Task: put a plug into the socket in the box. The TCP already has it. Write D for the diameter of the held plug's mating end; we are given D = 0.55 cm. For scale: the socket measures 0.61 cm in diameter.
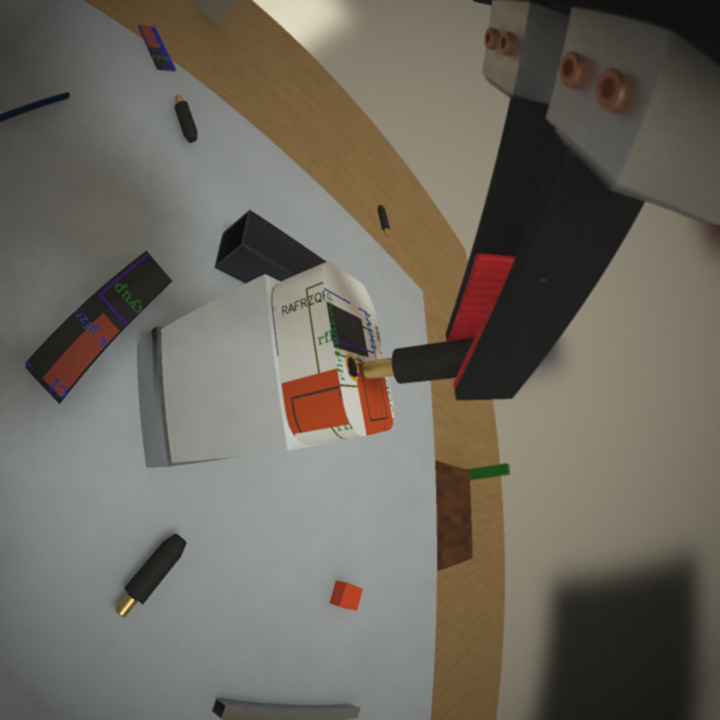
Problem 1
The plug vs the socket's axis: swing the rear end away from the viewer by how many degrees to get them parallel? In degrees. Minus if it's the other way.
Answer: 4
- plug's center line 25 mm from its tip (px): (444, 360)
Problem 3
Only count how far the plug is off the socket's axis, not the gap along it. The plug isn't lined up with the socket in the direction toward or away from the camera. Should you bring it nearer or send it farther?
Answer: Nearer
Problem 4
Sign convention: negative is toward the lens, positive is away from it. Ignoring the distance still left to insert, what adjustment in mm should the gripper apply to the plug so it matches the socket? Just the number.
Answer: -7.6
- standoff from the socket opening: 0.0004 m
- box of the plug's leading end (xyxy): [362, 363, 367, 376]
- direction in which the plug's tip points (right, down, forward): [-0.88, 0.12, 0.45]
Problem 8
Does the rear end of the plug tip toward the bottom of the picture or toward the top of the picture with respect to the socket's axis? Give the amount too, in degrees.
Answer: down, 7°
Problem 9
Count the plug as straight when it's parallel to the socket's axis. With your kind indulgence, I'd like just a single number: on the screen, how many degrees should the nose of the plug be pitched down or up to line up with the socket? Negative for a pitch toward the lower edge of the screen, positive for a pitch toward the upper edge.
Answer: -7°
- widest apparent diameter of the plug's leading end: 13 px
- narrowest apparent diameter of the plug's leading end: 6 px
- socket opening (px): (352, 367)
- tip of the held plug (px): (365, 370)
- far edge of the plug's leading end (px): (367, 369)
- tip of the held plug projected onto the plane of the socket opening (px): (363, 370)
